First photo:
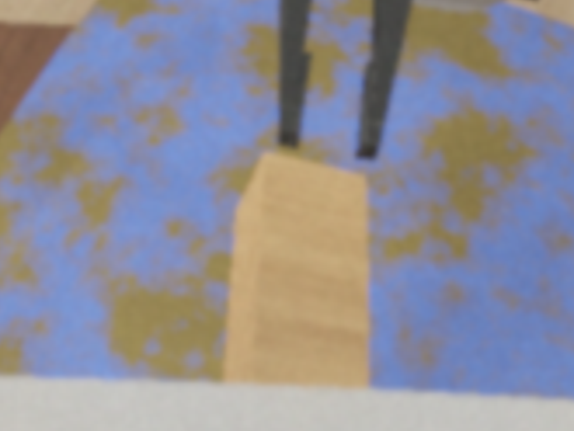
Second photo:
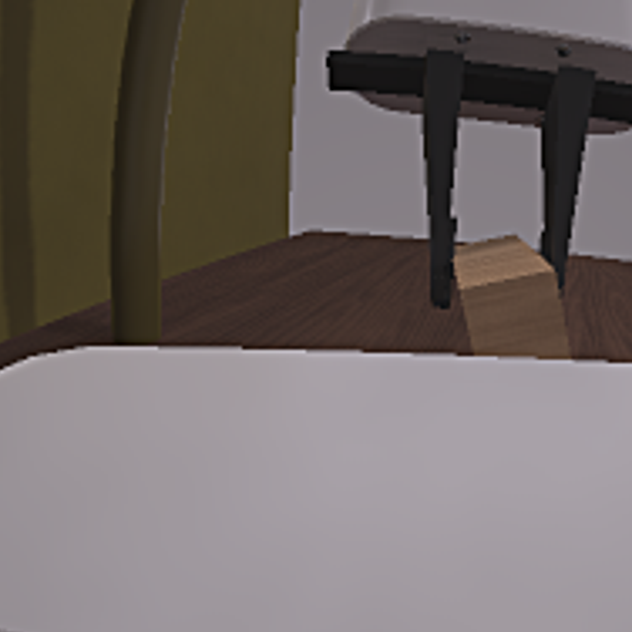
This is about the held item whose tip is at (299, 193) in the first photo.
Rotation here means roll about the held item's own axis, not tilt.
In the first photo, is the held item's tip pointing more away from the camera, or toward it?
Away
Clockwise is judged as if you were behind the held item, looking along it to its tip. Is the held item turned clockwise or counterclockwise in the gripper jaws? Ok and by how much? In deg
Clockwise, 18°
